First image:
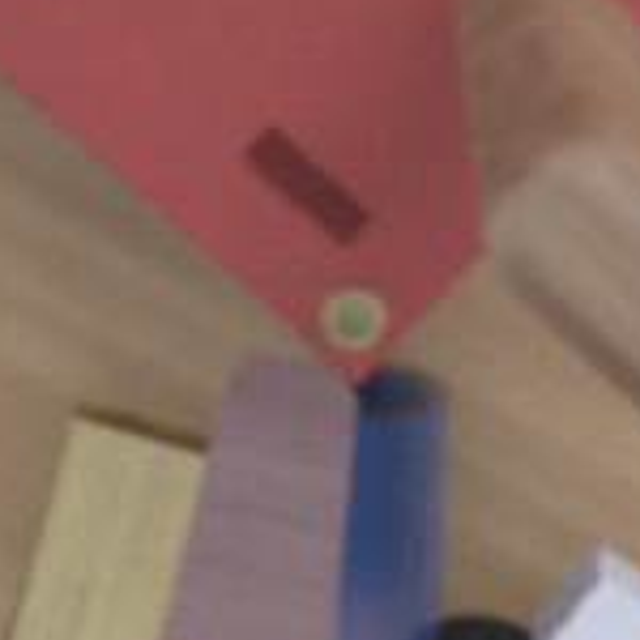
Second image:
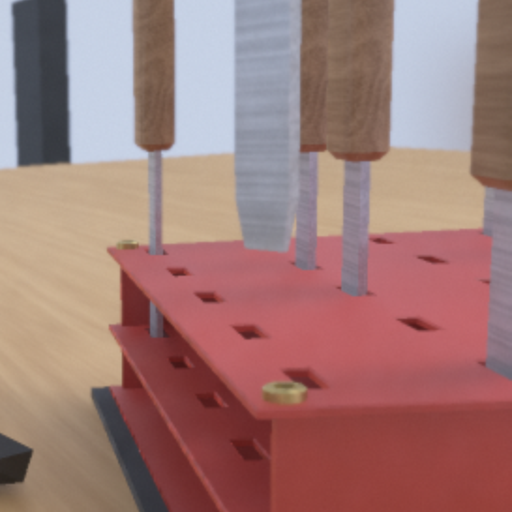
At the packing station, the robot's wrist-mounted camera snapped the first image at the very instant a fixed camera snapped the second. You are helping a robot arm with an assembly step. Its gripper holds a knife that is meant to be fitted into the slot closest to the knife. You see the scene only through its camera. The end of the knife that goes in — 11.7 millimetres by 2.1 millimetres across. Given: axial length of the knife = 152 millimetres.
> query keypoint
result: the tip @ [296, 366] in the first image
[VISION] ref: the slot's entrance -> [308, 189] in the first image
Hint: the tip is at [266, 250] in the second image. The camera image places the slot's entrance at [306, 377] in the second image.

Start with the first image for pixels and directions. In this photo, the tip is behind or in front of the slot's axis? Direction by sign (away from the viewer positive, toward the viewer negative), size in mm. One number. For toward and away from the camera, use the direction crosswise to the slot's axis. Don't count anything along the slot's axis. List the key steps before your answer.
The first image: tip at [296, 366], slot at [308, 189]
The second image: tip at [266, 250], slot at [306, 377]
Let g be the gap along the axis, d the offset away from the first image's camera, and s the offset to the right in the first image
s ≈ 0.8 mm
In the first image it looks 16.5 mm out along the axis: 0.26 g + 0.96 d - 0.01 s = 16.5
In the second image it looks 19.5 mm out along the axis: 0.97 g - 0.18 d - 0.15 s = 19.5
Solving: g = 22.3 mm, d = 11.2 mm
Answer: +11.2
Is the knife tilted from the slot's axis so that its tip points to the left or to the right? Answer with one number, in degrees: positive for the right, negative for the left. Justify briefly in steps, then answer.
Tip at [296, 366]
50 mm back along its center line: [256, 584]
If it were straight, that would be at [269, 596]
The difference has a component of 14.1 px to the left
At about 13.82 px/mm, that's 14.1 / 13.82 = 1.0 mm
Its back end leans asin(1.0 / 50) = 1° that way, so its tip points to the right
Answer: +1
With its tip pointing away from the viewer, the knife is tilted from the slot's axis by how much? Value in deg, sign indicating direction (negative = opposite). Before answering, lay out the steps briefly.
Tip at [296, 366]
50 mm back along its center line: [256, 584]
If it were straight, that would be at [269, 596]
The difference has a component of 10.1 px toward the viewer
At about 12.68 px/mm, that's 10.1 / 12.68 = 0.8 mm
Its back end leans asin(0.8 / 50) = 1° that way, so its tip points away from the viewer
Answer: +1
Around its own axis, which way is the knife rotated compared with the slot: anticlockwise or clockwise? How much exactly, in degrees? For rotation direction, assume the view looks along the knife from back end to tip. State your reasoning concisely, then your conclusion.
Across its tip, its midline runs from [252, 355] to [339, 377]
Matched to the slot, that would run from [262, 337] to [329, 396]
So it's rolled about 29° anticlockwise
Answer: Anticlockwise, 29°
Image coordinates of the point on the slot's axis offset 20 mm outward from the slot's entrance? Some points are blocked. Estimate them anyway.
[301, 246]
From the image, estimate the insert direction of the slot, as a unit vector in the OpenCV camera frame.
[-0.01, -0.27, 0.96]
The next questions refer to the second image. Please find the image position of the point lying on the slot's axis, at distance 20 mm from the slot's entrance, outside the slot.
[308, 255]
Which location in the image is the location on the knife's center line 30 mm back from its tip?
[266, 48]
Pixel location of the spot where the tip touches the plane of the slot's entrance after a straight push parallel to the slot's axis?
[264, 390]
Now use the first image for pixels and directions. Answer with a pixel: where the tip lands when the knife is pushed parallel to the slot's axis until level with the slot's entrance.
[304, 293]
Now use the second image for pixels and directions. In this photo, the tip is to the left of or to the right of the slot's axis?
Left
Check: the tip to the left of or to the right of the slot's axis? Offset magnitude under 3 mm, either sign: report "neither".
Left
